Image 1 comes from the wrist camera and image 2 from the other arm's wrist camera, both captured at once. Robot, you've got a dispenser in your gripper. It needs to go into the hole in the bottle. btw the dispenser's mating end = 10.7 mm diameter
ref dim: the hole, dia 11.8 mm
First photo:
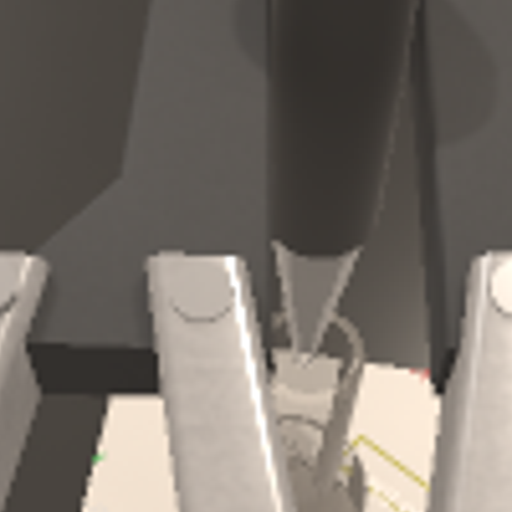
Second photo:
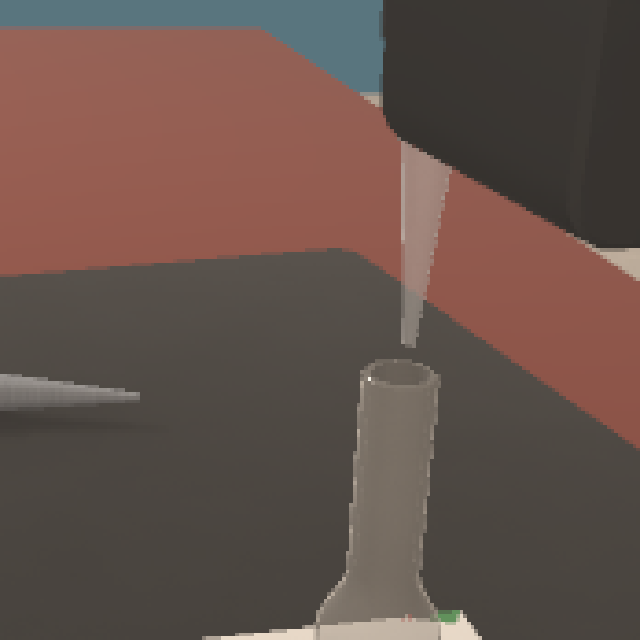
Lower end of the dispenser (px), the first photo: (303, 359)
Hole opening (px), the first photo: (309, 354)
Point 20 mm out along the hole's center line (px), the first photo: (319, 290)
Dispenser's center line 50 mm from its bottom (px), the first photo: (324, 178)
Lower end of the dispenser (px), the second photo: (409, 344)
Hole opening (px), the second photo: (400, 373)
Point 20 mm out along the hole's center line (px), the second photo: (409, 274)
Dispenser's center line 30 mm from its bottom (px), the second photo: (423, 189)
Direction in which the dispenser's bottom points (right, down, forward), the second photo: [-0.05, 0.86, 0.50]
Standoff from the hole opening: 7.7 mm
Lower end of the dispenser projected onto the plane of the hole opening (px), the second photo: (405, 382)
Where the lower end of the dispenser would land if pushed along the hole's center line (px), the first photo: (300, 382)
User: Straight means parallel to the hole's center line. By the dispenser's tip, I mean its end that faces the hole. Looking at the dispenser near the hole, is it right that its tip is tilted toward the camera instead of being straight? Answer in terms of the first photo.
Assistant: No
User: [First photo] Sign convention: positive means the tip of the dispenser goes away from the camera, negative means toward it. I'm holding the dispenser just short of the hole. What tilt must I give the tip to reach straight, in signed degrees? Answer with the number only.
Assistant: -2
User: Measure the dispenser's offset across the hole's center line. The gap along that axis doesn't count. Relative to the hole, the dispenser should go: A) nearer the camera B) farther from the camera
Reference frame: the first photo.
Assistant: B
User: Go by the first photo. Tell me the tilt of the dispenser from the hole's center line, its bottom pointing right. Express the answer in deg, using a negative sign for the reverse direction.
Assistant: +1
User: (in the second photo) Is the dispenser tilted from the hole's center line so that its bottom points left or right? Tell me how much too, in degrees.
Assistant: 0°
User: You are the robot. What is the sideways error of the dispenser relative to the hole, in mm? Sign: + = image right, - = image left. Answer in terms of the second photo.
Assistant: +1.1 mm
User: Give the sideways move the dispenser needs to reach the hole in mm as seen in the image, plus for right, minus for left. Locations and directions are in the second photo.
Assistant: -1.1 mm
